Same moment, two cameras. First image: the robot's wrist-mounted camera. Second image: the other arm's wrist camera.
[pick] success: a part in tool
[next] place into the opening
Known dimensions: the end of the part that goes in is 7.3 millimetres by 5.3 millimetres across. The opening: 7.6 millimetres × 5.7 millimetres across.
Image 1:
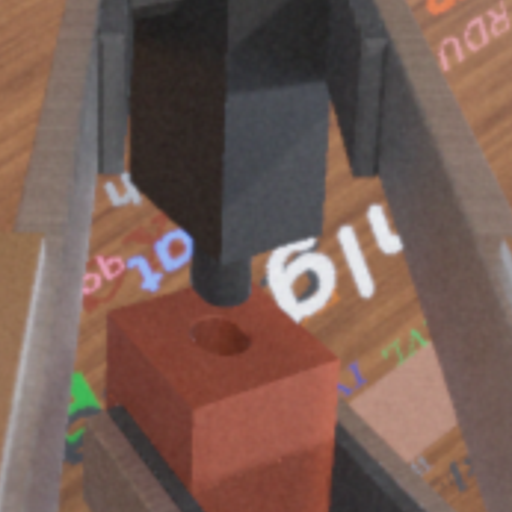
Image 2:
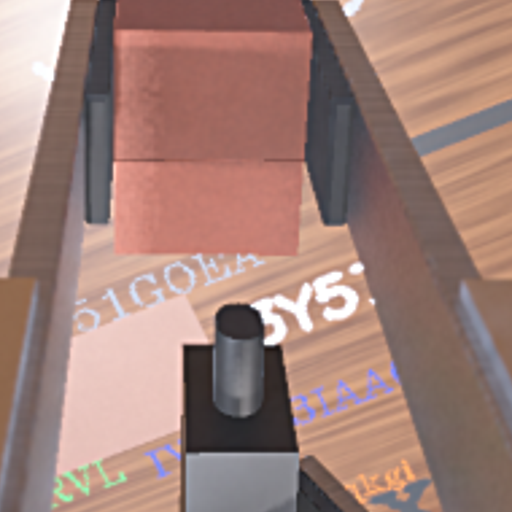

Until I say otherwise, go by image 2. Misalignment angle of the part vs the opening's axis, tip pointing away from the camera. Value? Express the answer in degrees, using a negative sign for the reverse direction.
0
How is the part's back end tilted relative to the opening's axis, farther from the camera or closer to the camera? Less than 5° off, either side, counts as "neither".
neither
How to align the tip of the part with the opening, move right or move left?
left
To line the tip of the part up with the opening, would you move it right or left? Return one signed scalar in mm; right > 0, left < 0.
-4.5
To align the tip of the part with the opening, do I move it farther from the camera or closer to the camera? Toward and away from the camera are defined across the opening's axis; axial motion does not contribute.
farther
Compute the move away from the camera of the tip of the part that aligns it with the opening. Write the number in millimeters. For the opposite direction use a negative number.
5.9
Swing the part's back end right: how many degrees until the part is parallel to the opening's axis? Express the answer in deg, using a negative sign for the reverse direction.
0
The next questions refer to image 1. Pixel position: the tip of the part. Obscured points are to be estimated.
x=220, y=289
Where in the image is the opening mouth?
x=219, y=334
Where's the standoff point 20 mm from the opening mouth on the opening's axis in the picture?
x=225, y=175
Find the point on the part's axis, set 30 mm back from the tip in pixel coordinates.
x=228, y=20
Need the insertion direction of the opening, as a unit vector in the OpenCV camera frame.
[-0.03, 0.94, 0.34]
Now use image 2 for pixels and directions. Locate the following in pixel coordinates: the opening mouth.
x=202, y=205
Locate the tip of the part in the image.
x=239, y=320
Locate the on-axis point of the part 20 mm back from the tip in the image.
x=234, y=470
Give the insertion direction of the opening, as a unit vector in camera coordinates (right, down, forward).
[0.02, -0.93, -0.37]
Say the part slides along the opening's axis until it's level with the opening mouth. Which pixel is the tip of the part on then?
x=243, y=234
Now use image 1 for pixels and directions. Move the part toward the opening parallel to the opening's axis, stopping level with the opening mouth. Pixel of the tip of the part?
x=217, y=374
